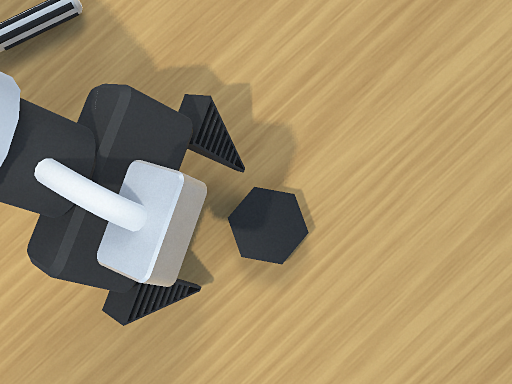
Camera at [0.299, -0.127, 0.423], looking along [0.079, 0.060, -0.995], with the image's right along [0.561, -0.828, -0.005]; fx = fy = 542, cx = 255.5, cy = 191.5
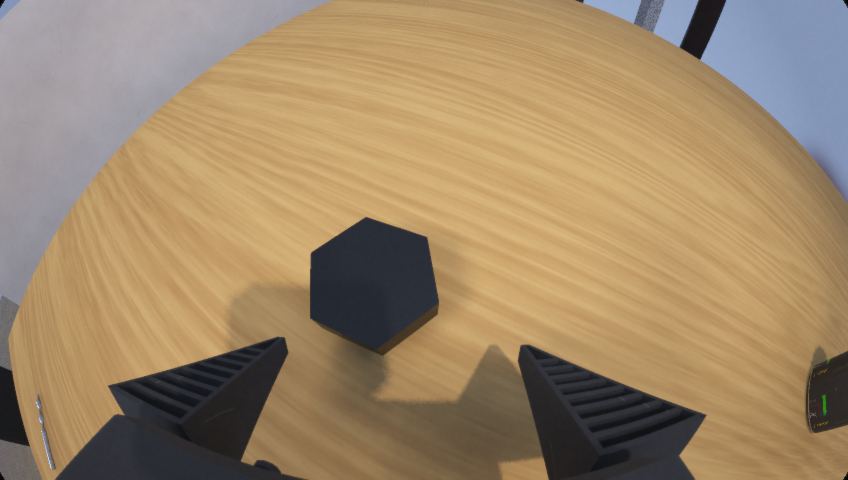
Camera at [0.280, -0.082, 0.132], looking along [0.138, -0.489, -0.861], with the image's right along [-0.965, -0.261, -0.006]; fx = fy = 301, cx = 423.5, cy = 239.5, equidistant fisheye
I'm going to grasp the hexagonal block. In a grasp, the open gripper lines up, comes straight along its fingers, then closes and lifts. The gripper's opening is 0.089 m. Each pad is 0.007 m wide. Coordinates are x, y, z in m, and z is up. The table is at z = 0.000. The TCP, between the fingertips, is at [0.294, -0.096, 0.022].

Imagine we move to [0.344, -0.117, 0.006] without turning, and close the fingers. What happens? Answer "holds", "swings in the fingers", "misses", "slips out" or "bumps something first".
bumps something first

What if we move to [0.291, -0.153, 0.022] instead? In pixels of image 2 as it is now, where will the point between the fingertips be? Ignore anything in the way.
[443, 228]

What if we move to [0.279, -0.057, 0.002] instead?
[411, 455]

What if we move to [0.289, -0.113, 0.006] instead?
[424, 323]

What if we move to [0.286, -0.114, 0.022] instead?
[433, 313]
